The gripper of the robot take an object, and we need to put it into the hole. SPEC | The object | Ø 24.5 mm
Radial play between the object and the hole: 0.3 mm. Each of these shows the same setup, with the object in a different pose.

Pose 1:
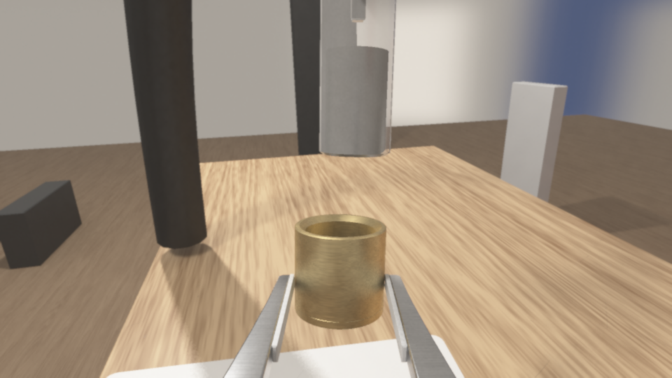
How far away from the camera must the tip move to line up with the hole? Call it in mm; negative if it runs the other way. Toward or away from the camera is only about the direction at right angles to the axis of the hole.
-2.8

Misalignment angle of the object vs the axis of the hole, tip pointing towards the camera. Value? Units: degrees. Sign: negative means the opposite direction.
0.0

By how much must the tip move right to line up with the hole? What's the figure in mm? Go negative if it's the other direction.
-4.4

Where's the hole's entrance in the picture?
(340, 224)

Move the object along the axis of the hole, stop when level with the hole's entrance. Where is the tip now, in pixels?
(353, 223)

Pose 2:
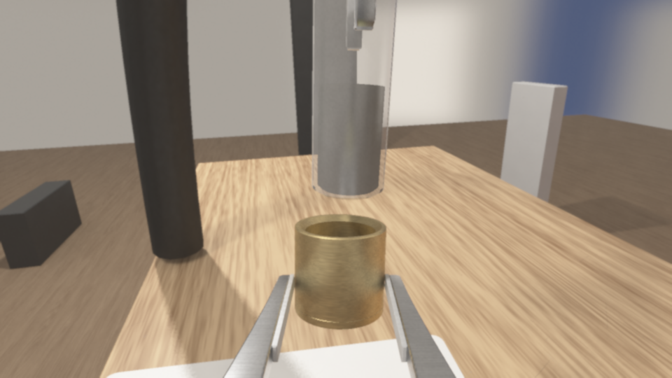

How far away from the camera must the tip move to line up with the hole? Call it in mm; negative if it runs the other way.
1.9

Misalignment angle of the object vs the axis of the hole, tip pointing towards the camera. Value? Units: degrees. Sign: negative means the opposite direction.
-8.5

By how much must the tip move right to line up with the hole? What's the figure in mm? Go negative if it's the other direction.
-2.2

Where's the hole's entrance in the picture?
(340, 224)

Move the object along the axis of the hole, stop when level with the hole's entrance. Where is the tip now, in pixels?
(346, 226)

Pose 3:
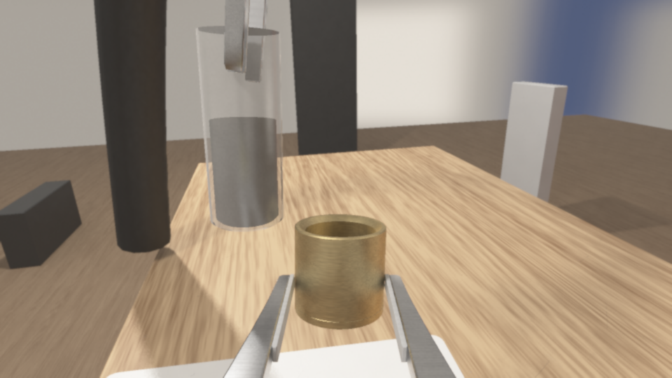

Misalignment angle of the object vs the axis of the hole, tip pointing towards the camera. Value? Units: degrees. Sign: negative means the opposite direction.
-5.5

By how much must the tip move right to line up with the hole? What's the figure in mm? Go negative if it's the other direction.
32.0

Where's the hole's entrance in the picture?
(340, 224)

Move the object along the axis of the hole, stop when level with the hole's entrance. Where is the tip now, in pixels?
(248, 225)

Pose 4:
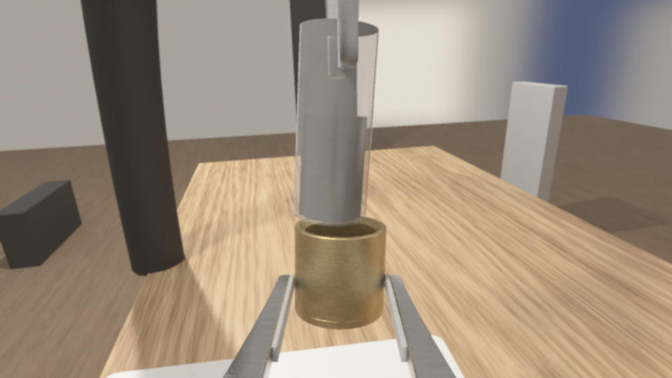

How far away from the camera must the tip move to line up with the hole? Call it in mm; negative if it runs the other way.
4.4

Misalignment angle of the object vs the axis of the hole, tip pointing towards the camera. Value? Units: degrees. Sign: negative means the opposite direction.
-0.3

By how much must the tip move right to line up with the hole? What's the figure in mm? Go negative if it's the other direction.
3.8

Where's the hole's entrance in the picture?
(340, 224)

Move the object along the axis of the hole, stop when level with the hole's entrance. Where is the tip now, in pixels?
(329, 228)

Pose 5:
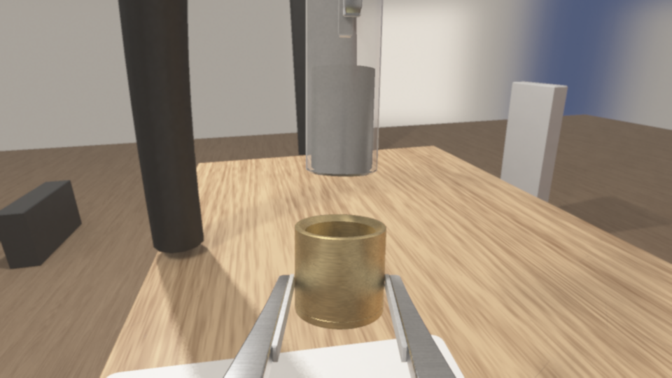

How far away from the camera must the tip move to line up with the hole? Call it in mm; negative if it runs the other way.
0.0

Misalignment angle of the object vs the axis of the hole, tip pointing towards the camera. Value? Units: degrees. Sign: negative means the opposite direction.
0.0

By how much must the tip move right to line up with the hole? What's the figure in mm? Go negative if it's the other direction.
0.0

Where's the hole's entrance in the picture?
(340, 224)

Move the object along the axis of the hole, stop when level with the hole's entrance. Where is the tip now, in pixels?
(340, 224)

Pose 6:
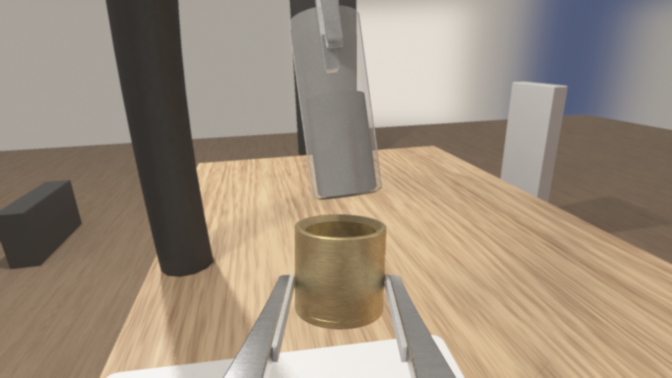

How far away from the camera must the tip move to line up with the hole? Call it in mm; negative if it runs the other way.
-1.2

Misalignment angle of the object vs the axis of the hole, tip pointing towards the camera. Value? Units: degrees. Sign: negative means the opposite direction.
7.9

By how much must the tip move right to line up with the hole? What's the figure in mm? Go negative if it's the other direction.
-2.4

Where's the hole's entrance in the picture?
(340, 224)

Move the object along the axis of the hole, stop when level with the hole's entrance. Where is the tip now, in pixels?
(347, 224)

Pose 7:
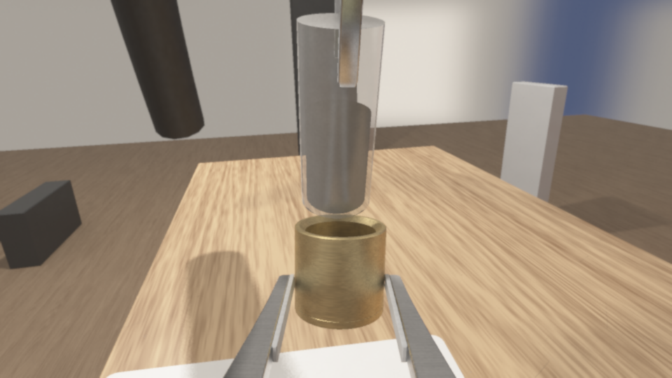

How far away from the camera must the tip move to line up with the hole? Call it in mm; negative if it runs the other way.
-5.2

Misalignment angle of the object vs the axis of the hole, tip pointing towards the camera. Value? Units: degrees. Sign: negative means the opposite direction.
-22.5

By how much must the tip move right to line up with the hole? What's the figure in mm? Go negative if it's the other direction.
1.9

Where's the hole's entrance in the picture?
(340, 224)

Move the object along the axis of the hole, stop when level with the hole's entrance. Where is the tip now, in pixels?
(335, 220)

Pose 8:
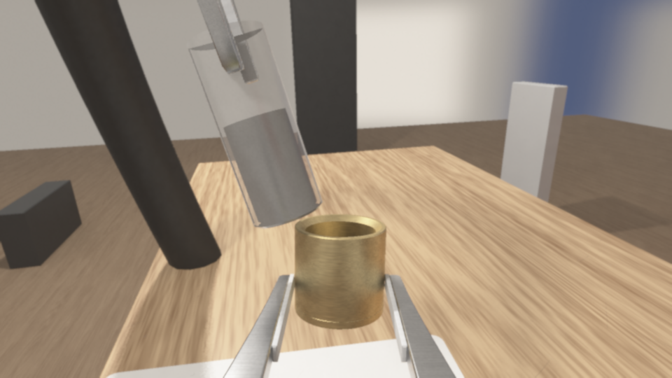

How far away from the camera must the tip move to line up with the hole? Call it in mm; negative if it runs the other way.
3.2

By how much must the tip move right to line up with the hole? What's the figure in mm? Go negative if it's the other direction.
17.7

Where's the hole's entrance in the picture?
(340, 224)

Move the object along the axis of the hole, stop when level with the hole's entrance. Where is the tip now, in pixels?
(289, 227)
